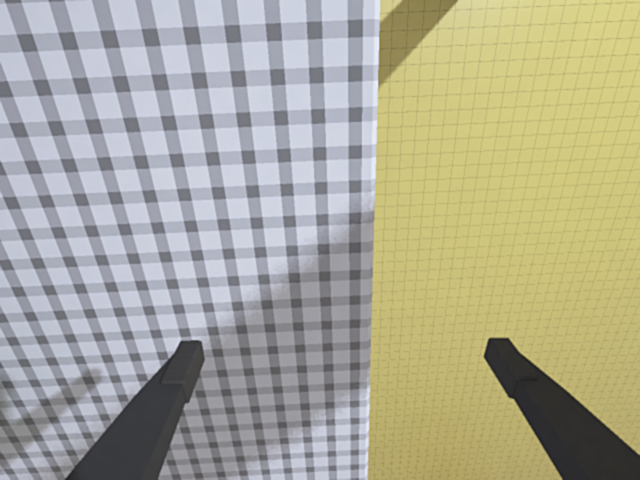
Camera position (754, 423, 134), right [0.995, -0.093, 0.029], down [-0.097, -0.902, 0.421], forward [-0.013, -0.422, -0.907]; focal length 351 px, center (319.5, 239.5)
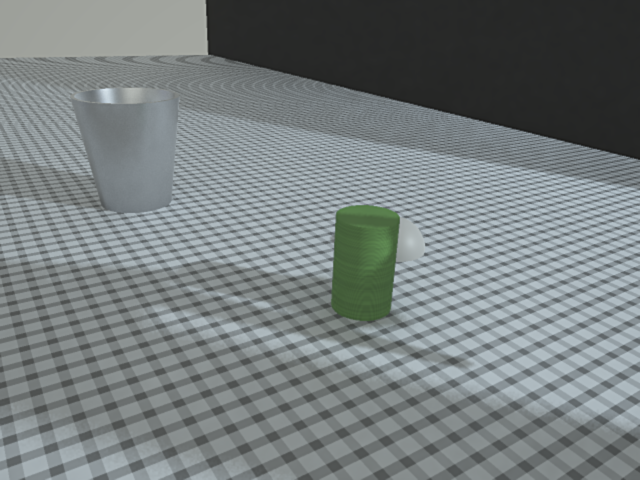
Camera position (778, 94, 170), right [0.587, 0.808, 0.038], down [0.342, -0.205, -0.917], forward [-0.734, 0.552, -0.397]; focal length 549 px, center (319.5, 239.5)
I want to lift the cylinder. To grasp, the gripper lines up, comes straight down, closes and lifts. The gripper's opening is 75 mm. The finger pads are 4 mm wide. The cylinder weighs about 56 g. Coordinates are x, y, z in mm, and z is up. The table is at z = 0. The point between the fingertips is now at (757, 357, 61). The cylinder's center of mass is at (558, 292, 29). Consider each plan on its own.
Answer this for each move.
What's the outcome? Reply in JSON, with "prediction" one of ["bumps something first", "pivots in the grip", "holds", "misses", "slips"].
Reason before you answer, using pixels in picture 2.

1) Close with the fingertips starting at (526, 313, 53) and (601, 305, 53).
Open fingertips: (358, 203) and (436, 246)
Their height above the table: 53 mm
Way in: clear.
The fingers overlap it by 6 mm from their tips.
They meet a corner or a slope.
That's too steep for friction to hold.
Answer: {"prediction": "slips"}

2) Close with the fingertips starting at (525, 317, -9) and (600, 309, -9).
Open fingertips: (357, 285) and (427, 340)
Their height above the table: -9 mm
Way in: a finger hits the table at (434, 327).
Answer: {"prediction": "bumps something first"}

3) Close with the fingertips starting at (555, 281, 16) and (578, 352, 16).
Open fingertips: (344, 284) and (454, 270)
Their height above the table: 16 mm
Way in: a finger hits the cylinder at (349, 220).
Answer: {"prediction": "bumps something first"}

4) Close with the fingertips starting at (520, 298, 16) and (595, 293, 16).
Open fingertips: (332, 256) and (405, 307)
Their height above the table: 16 mm
Way in: clear.
The fingers overlap it by 42 mm from their tips.
Width at the pads: 36 mm
Once gripped, the pads press on it head-on.
Weight: about 56 g
Center of mass: (364, 262), 3 mm horizontally from the middle of where it's gripped
The pads can hold that.
Answer: {"prediction": "holds"}

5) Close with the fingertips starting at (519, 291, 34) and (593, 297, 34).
Open fingertips: (323, 233) and (412, 276)
Their height above the table: 34 mm
Way in: clear.
The fingers overlap it by 25 mm from their tips.
Width at the pads: 36 mm
Once gripped, the pads press on it head-on.
Weight: about 56 g
Center of mass: (364, 262), 2 mm horizontally from the middle of where it's gripped
The pads can hold that.
Answer: {"prediction": "holds"}

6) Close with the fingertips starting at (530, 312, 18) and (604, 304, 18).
Open fingertips: (357, 254) and (432, 306)
Their height above the table: 18 mm
Way in: clear.
The fingers overlap it by 41 mm from their tips.
They meet a corner or a slope.
That's too steep for friction to hold.
Answer: {"prediction": "slips"}

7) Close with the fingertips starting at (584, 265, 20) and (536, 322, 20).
Open fingertips: (355, 306) and (375, 251)
Their height above the table: 20 mm
Way in: clear.
The fingers overlap it by 38 mm from their tips.
Width at the pads: 36 mm
Once gripped, the pads press on it head-on.
Weight: about 56 g
Center of mass: (364, 262), 3 mm horizontally from the middle of where it's gripped
The pads can hold that.
Answer: {"prediction": "holds"}

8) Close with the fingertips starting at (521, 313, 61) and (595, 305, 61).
Open fingertips: (355, 188) and (431, 228)
Their height above the table: 61 mm
Way in: clear.
Between the pads: nothing. They close 3 mm short of it.
Answer: {"prediction": "misses"}
